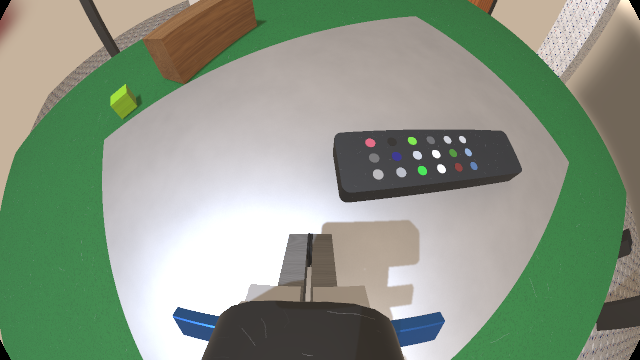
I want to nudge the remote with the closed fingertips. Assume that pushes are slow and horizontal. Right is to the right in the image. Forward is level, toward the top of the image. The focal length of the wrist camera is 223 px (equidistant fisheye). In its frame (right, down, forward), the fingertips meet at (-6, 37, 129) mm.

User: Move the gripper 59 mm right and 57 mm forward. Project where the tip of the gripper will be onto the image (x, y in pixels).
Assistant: (394, 160)

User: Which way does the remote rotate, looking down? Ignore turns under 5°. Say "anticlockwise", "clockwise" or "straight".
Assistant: clockwise
